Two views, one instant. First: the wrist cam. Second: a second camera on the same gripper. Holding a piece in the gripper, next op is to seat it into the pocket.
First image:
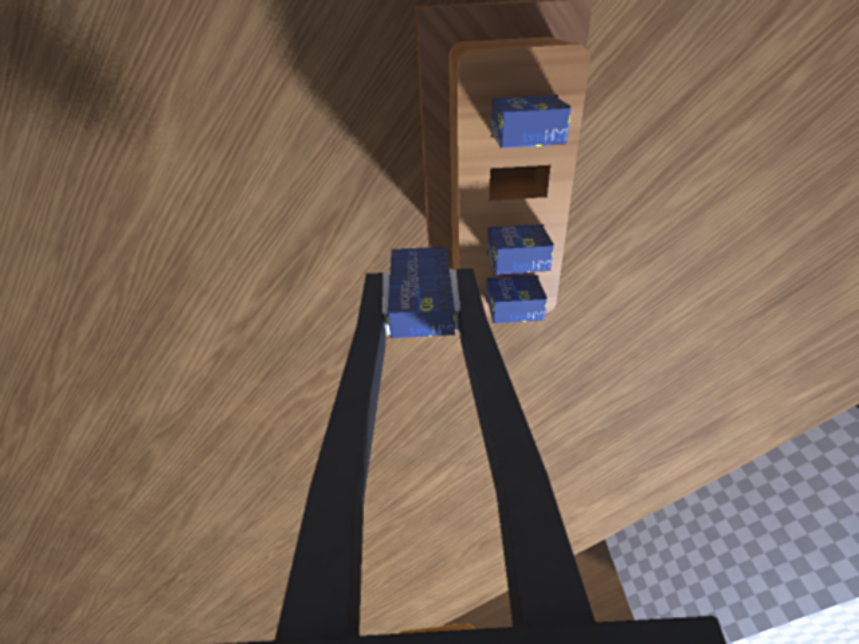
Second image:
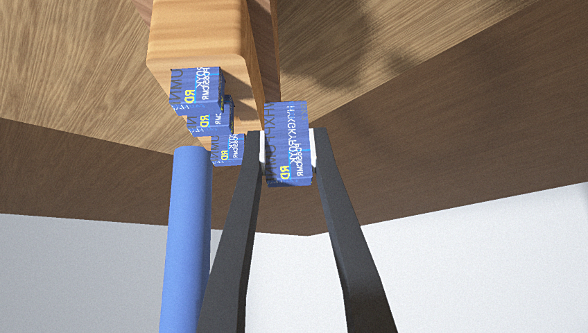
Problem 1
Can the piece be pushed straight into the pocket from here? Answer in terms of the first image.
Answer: No. Tilt the piece's tail end 2° to the near side, pivoting on its tip. Move the piece 40.3 mm right and 14.2 mm to the near side. Then push it straight in.
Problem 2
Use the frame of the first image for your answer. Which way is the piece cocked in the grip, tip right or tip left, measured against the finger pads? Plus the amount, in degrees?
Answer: 0°
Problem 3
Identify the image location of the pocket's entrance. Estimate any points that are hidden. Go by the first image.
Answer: [519, 183]
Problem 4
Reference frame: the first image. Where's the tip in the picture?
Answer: [419, 259]
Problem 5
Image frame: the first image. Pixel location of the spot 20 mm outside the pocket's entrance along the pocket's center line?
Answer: [532, 204]
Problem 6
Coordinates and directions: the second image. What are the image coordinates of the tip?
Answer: [285, 106]
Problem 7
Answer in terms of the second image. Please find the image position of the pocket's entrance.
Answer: [221, 122]
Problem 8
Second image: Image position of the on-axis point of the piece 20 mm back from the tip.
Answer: [287, 145]
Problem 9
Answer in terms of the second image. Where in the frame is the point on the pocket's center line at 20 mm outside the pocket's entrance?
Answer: [220, 156]
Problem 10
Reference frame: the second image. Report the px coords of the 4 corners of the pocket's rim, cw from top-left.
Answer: [199, 118], [238, 116], [242, 125], [205, 127]
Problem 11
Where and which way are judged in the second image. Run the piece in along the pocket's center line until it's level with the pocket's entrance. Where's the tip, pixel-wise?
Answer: [285, 95]
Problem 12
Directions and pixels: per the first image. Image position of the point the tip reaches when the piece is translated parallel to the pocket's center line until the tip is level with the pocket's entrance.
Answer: [419, 251]
